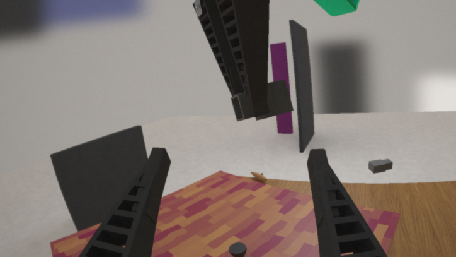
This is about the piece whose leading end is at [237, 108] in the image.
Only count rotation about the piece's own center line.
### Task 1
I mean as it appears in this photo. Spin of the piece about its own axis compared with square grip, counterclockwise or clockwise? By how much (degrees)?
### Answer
14 degrees counterclockwise
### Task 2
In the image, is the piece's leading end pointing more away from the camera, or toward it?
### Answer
toward
